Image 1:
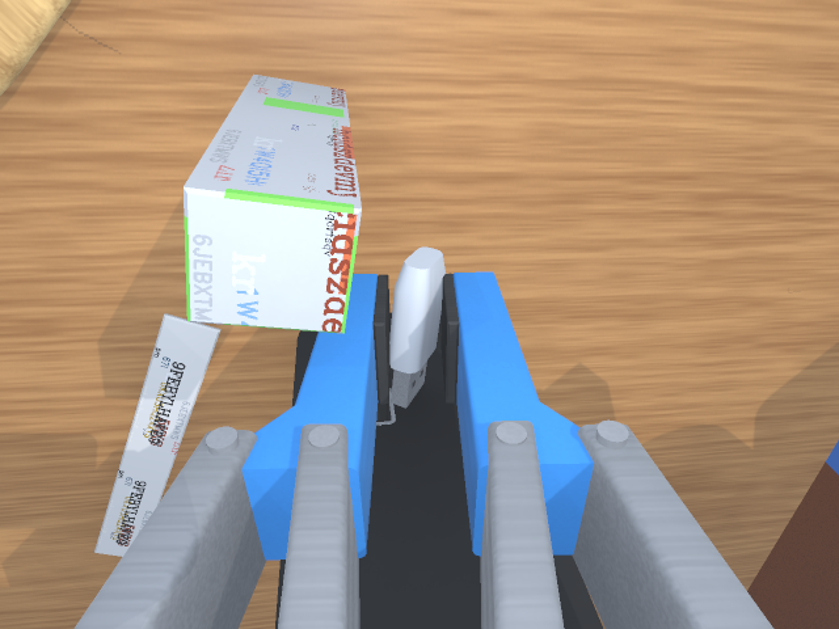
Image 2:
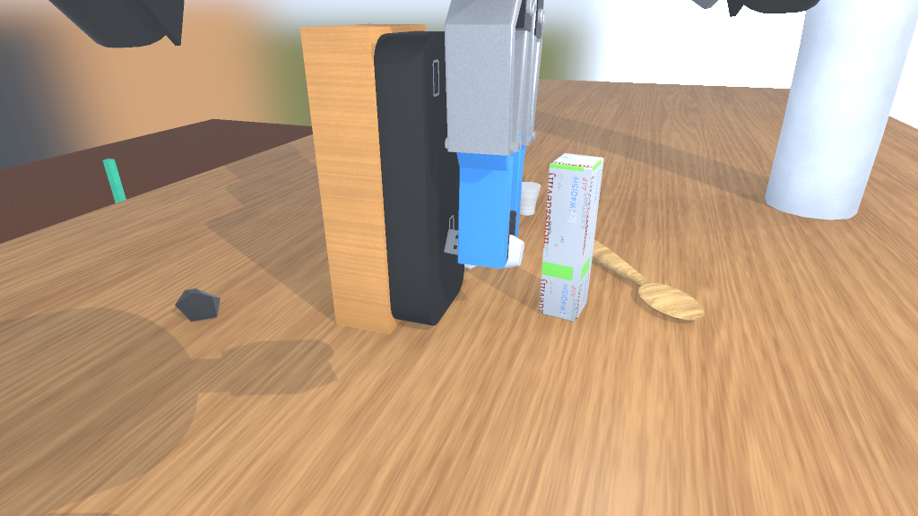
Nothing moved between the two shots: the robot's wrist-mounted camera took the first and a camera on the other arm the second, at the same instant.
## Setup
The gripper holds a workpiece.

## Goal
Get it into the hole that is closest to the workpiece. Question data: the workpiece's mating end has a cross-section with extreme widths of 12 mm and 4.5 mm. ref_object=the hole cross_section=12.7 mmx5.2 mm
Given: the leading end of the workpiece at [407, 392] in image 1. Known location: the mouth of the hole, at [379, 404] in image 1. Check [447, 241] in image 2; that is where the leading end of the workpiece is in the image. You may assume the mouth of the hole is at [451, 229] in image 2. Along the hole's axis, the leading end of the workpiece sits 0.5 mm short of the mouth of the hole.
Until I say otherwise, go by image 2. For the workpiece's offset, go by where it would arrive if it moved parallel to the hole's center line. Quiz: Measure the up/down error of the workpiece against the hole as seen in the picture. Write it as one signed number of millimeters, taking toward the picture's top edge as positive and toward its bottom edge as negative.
-6.0 mm
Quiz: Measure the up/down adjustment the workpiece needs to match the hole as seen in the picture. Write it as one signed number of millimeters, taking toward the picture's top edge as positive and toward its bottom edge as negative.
+6.0 mm
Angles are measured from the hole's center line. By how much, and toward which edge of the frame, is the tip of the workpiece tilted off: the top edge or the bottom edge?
2.0° toward the top edge
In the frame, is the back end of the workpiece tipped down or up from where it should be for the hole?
down
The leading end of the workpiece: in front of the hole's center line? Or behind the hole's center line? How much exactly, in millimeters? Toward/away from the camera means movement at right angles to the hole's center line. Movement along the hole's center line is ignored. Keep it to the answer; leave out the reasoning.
in front, 5.8 mm
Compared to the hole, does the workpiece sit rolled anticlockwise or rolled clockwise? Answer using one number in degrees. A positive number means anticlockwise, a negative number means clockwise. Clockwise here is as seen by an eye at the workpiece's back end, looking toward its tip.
-31.0
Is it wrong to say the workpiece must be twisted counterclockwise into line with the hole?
No
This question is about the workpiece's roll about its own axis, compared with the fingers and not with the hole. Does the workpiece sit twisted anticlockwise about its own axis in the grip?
no
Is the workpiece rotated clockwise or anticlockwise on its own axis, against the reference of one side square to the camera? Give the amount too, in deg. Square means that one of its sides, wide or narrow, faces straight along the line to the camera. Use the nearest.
clockwise, 5.7 degrees
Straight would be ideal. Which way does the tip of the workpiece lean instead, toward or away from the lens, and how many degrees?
Away from the lens, 4.1°
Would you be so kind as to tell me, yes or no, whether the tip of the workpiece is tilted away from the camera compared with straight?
Yes
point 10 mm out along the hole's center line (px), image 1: [378, 373]
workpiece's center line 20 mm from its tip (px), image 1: [415, 329]
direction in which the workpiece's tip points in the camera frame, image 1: [-0.10, 0.85, 0.52]
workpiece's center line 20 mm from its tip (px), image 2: [484, 247]
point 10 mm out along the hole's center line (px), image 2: [469, 231]
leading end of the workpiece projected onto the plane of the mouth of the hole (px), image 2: [446, 240]
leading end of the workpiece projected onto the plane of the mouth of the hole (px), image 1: [407, 394]
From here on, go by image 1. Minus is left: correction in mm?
-7.4 mm
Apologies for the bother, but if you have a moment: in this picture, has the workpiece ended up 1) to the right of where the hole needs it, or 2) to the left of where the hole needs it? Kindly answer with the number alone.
1
